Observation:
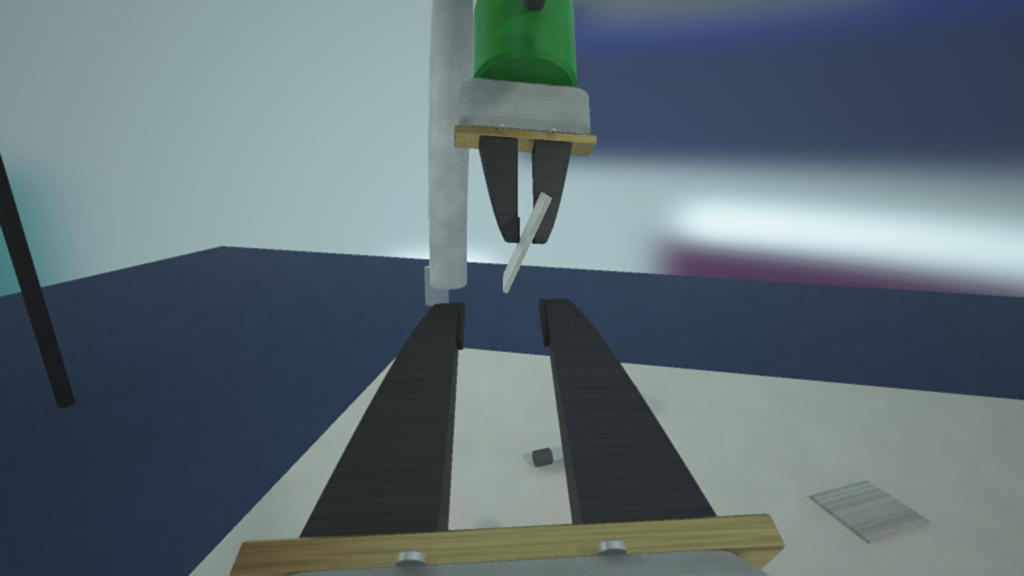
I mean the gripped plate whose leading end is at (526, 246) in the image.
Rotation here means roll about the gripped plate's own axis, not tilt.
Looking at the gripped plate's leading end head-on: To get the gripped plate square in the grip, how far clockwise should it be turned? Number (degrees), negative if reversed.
-21
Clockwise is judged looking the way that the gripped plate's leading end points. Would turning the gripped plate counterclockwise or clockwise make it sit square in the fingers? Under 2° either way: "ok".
Clockwise
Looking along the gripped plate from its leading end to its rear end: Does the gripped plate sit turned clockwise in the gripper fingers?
Yes
